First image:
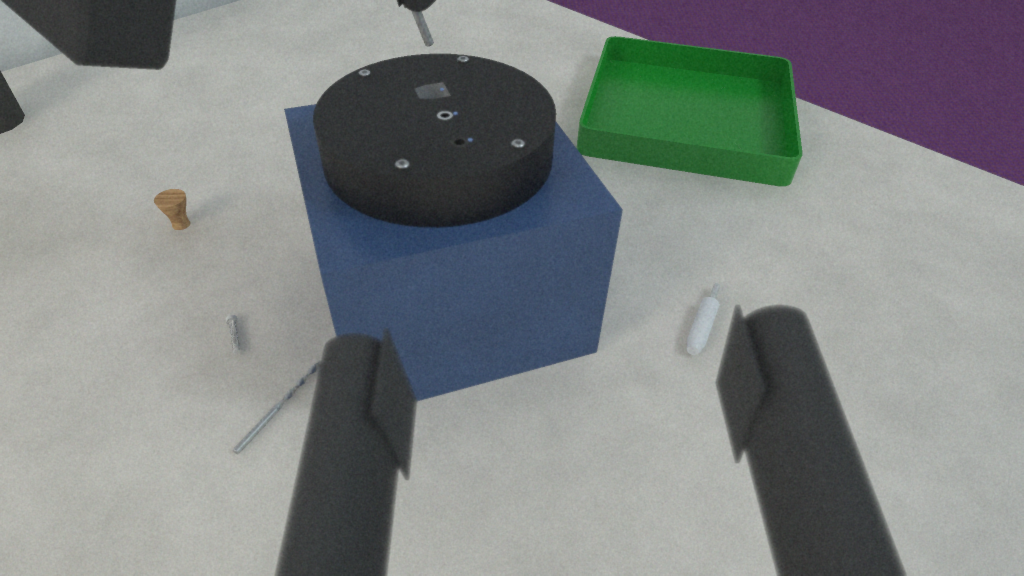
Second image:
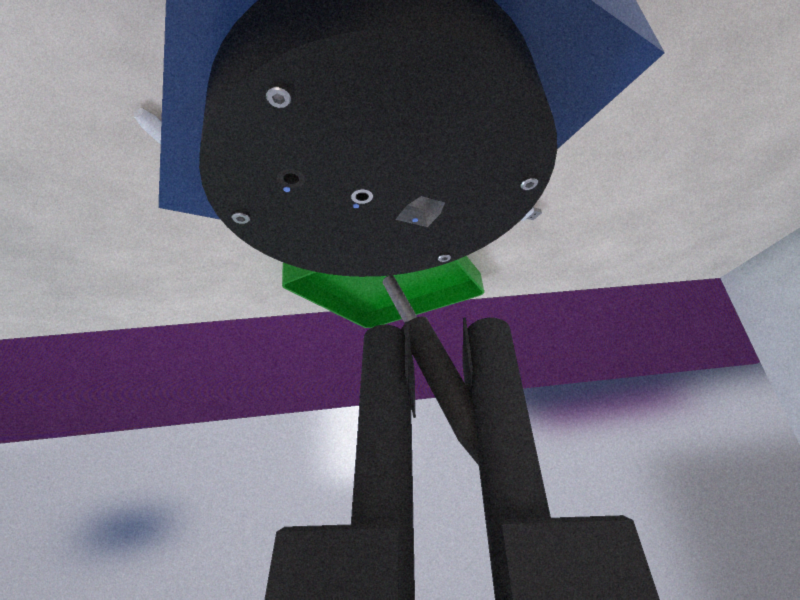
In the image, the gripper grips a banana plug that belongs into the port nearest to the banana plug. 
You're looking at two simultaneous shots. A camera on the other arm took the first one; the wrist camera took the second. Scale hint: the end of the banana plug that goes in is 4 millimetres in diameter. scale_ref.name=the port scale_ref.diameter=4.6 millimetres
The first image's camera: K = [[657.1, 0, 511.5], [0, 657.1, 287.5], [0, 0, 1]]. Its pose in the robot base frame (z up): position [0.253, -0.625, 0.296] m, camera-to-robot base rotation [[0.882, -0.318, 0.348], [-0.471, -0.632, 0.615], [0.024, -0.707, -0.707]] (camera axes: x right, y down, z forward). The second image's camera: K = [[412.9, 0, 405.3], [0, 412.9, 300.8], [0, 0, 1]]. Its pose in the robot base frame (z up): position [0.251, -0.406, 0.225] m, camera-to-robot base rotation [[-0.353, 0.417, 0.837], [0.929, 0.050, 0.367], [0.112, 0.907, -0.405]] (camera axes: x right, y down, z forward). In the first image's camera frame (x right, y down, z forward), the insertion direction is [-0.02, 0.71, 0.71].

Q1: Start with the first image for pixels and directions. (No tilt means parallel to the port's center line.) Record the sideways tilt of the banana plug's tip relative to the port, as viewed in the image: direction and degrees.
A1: Right, 18.8°
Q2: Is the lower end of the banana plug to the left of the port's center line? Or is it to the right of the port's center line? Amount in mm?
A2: 4.8 mm left
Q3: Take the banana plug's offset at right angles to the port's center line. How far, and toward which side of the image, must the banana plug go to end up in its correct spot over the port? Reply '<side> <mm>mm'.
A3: right 4.8mm
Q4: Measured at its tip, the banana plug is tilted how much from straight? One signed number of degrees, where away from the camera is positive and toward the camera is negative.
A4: -8.8°
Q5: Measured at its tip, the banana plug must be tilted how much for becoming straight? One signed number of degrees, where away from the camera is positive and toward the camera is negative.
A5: +8.8°
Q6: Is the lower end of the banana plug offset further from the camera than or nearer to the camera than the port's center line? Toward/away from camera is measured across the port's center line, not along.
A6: further
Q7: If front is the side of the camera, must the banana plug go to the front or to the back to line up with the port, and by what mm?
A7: To the front, 3.3 mm.
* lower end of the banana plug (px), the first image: (430, 45)
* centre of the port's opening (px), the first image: (444, 115)
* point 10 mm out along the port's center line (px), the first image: (443, 95)
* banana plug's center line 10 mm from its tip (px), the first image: (421, 22)
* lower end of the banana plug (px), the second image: (387, 278)
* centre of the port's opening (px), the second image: (362, 196)
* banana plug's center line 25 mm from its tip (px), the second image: (425, 345)
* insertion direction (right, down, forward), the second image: [-0.11, -0.91, 0.41]
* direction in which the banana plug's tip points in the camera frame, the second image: [-0.43, -0.76, 0.49]
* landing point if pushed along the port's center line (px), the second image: (378, 192)
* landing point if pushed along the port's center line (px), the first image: (434, 112)
